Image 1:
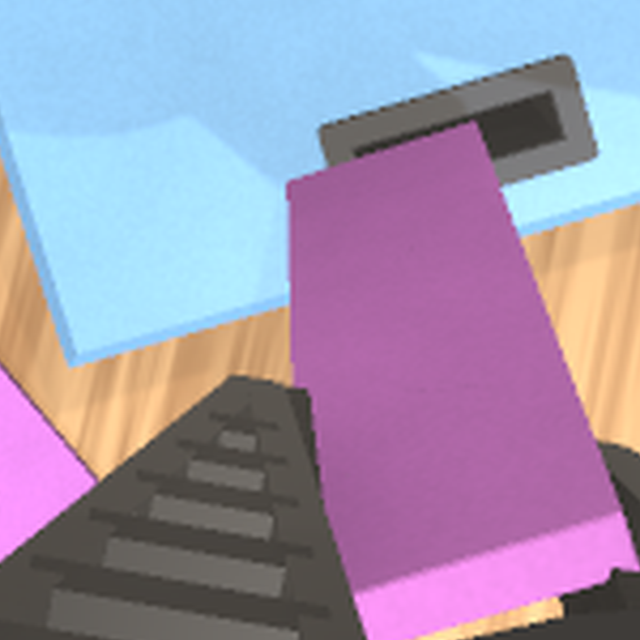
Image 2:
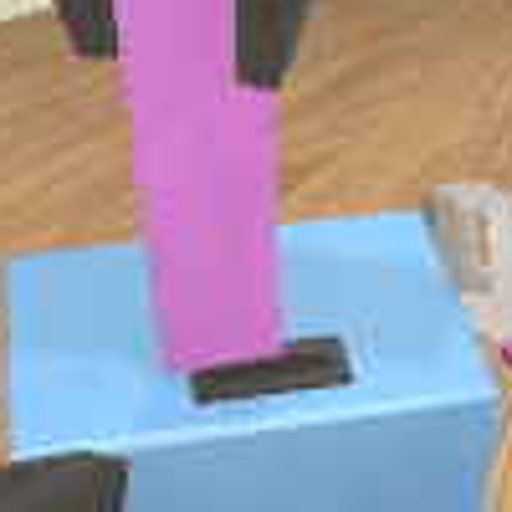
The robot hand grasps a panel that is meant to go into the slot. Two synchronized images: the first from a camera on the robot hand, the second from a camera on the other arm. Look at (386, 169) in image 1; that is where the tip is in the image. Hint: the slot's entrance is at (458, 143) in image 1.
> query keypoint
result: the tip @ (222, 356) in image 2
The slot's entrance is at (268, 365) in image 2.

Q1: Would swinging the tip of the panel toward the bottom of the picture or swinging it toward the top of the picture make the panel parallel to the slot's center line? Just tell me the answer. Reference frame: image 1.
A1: down

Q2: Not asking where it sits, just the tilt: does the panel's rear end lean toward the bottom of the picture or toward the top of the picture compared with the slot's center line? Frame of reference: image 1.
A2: down

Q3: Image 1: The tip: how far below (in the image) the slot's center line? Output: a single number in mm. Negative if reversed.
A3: +2.0

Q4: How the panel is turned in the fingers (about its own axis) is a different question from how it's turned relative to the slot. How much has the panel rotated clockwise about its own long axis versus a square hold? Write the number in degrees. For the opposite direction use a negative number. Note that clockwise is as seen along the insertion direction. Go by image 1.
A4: -29.9

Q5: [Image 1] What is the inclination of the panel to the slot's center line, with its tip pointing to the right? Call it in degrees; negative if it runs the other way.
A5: +0.5

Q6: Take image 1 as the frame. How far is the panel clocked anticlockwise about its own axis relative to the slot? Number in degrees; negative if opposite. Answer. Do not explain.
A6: +2.1
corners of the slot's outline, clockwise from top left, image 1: (354, 149), (550, 92), (563, 137), (367, 194)
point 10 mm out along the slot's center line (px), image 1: (469, 161)
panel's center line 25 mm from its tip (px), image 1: (403, 252)
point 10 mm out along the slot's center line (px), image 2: (267, 322)
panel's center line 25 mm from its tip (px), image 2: (211, 252)
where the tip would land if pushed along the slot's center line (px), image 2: (222, 370)
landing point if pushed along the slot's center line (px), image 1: (384, 163)
